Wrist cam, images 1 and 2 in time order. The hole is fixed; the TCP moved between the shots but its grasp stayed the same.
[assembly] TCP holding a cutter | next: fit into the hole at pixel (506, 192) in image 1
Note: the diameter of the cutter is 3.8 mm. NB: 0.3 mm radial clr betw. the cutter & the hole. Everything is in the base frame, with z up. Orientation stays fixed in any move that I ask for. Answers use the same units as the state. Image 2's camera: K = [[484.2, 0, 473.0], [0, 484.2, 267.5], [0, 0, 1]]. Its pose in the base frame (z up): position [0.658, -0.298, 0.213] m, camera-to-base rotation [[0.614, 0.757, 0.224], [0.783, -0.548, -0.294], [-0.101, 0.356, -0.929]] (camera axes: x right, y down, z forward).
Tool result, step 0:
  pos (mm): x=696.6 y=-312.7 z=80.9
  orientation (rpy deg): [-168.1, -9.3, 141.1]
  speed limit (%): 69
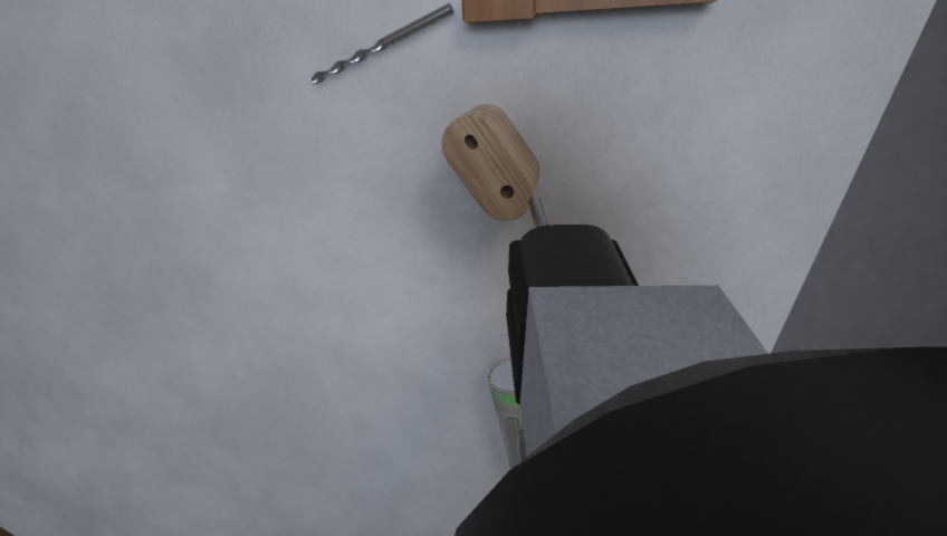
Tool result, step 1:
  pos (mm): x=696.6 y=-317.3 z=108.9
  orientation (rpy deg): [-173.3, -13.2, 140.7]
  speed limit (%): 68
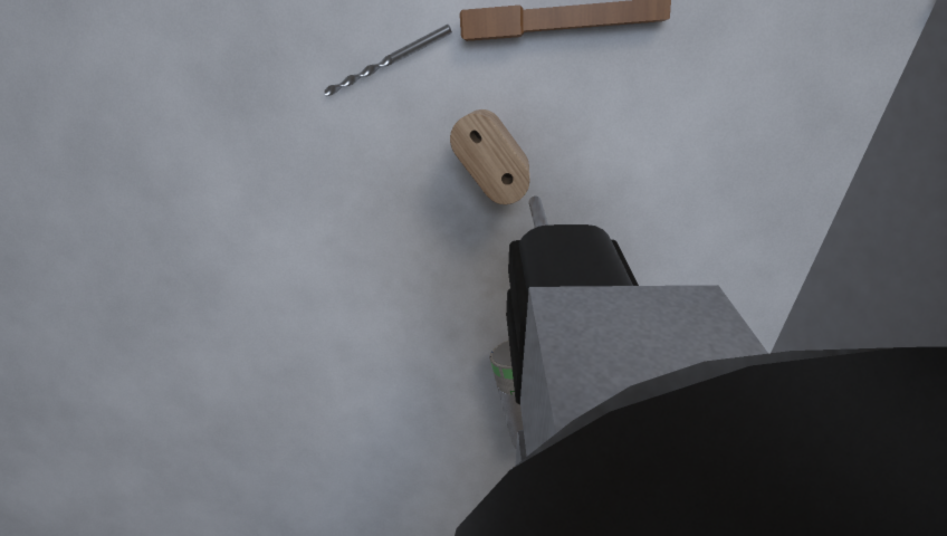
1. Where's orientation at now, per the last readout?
[-173.3, -13.2, 140.7]
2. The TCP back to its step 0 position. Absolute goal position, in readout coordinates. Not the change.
x=696.6 y=-312.7 z=80.9
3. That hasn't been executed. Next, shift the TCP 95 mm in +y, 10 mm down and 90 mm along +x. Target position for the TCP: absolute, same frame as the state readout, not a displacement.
x=786.6 y=-222.3 z=98.9
